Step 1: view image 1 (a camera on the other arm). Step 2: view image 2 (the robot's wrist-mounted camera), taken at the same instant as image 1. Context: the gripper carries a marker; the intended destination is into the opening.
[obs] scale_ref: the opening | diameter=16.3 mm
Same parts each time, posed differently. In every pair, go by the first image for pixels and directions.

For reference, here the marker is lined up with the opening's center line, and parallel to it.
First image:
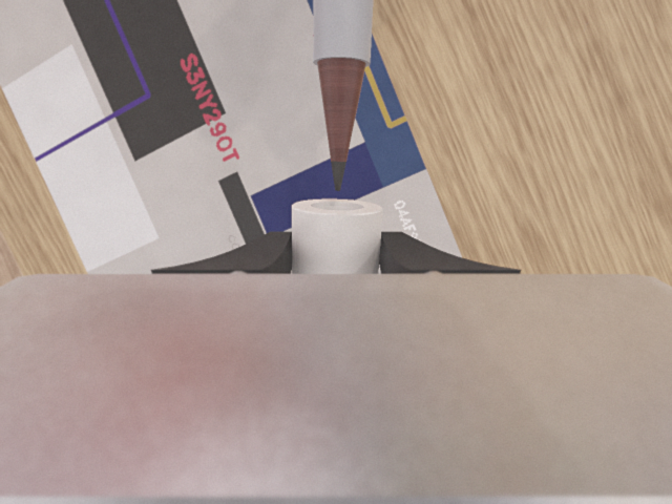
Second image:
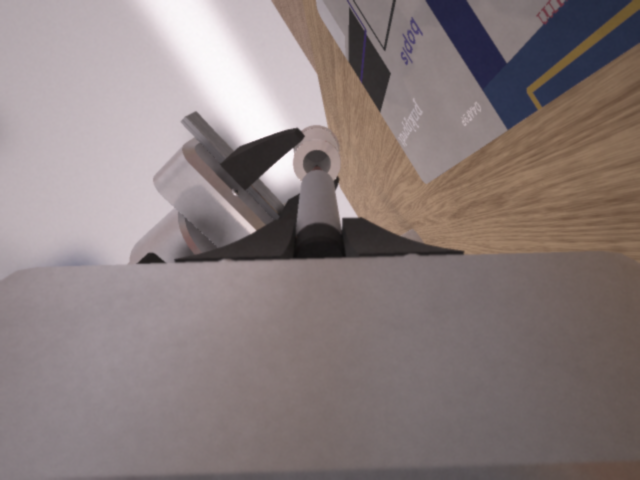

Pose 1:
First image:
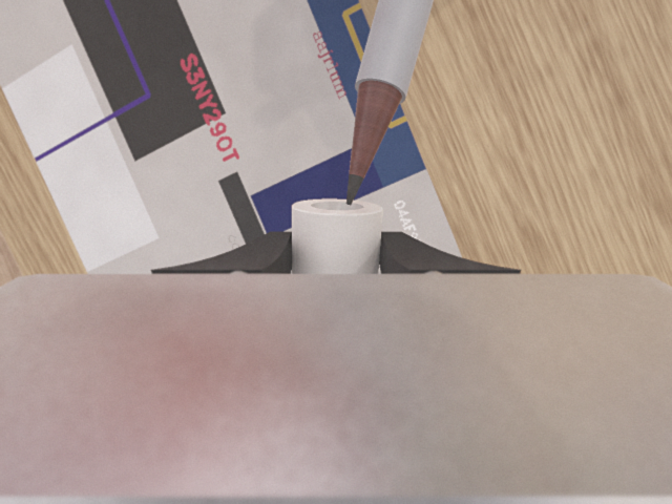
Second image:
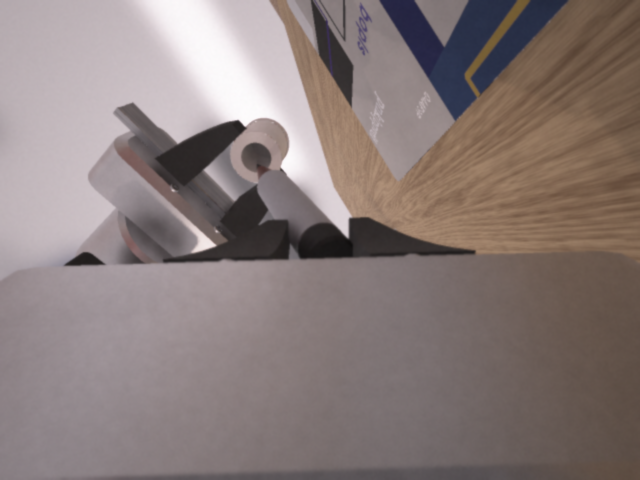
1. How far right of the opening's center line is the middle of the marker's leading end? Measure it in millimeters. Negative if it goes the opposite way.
3.4
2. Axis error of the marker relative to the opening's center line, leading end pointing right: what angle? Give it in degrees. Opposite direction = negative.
-14
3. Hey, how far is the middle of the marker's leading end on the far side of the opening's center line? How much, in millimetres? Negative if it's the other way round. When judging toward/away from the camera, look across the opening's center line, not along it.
-2.0
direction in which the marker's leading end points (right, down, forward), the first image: [-0.27, 0.96, 0.02]
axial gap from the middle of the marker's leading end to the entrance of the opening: 0.8 mm

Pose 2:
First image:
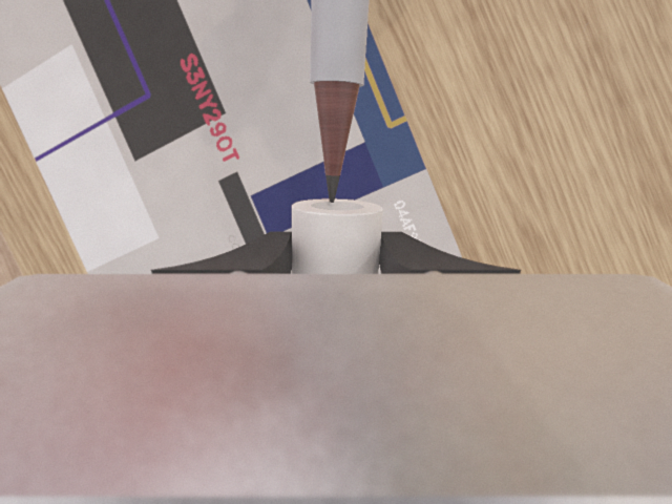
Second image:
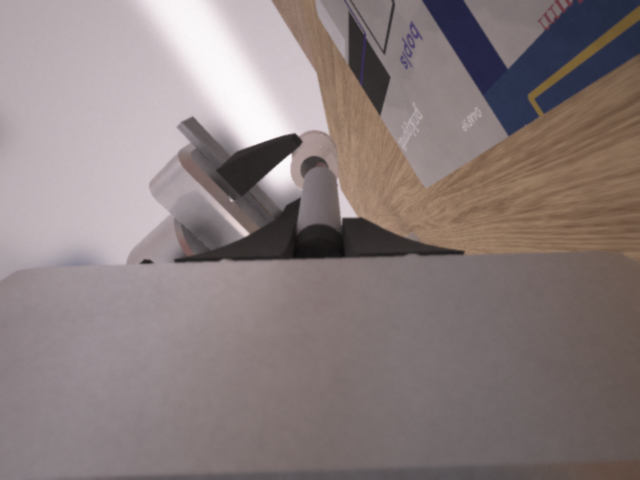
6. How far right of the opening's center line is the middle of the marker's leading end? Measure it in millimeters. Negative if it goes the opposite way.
-1.8
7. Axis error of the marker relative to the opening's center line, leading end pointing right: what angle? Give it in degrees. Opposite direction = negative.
-1
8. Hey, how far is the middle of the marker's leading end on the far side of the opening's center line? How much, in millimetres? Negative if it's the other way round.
5.9
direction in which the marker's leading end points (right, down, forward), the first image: [-0.05, 0.94, 0.33]
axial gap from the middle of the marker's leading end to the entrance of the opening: 0.2 mm

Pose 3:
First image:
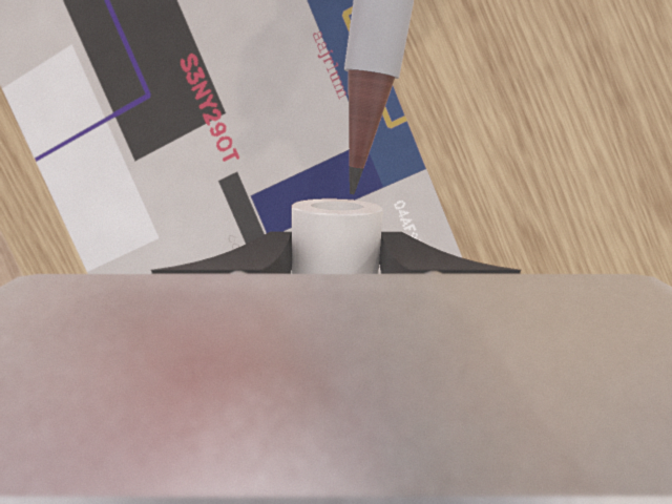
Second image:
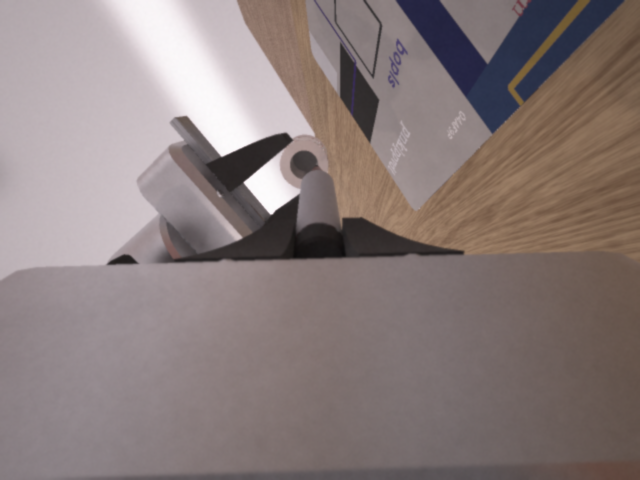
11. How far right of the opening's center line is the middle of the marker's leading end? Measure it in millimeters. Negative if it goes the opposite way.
4.5
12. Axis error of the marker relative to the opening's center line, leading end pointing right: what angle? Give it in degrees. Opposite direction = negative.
-7
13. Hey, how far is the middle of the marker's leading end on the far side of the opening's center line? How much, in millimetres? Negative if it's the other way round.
5.7
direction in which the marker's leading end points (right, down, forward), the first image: [-0.14, 0.91, 0.38]
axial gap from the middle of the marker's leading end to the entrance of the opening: 3.1 mm

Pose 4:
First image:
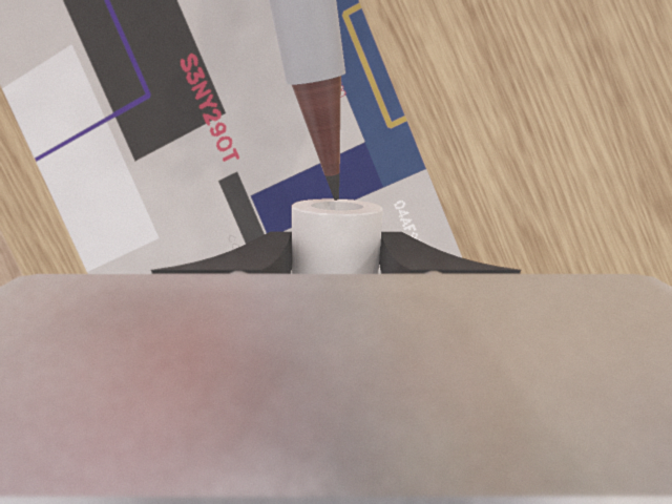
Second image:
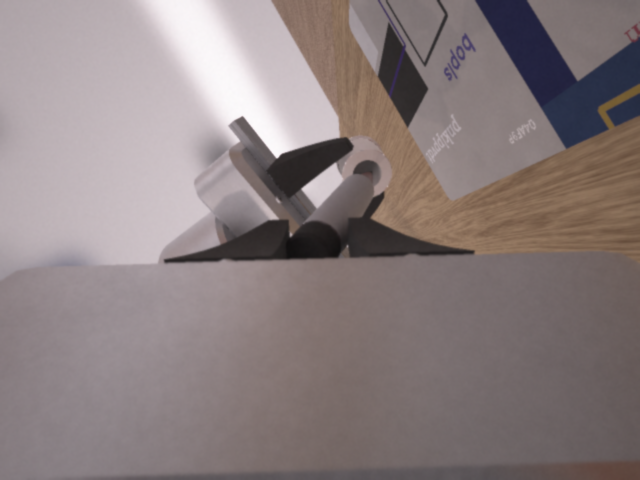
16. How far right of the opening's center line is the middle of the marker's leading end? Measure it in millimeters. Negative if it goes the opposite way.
-0.3
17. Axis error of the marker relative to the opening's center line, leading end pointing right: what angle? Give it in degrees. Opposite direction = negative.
11
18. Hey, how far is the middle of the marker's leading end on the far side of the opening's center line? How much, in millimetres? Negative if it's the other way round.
2.6
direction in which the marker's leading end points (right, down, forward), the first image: [0.16, 0.83, 0.53]
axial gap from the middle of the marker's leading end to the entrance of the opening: 1.6 mm

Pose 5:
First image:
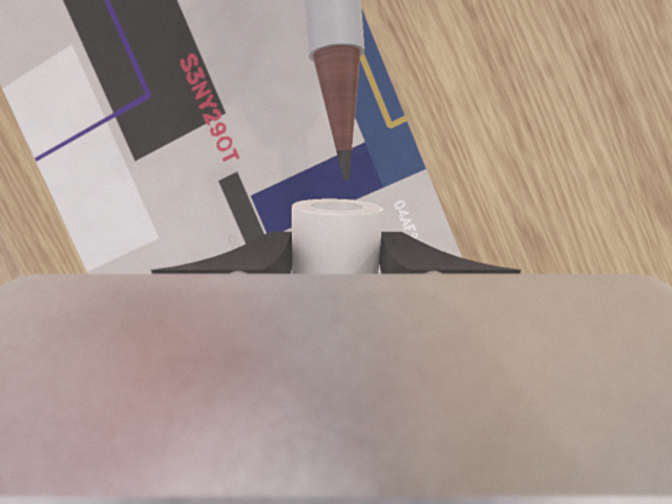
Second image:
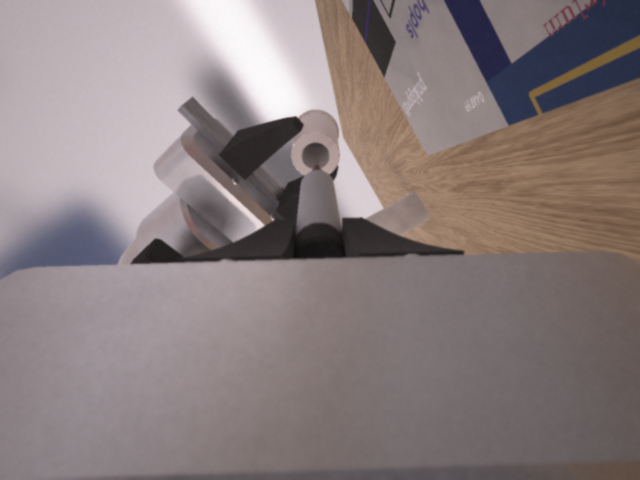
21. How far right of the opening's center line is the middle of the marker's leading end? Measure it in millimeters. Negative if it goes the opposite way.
2.5
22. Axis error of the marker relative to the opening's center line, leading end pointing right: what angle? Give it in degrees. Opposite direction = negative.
7
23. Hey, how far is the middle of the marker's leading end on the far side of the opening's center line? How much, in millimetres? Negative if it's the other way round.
-1.0
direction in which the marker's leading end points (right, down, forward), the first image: [0.09, 0.98, 0.19]
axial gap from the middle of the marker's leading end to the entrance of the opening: 7.8 mm
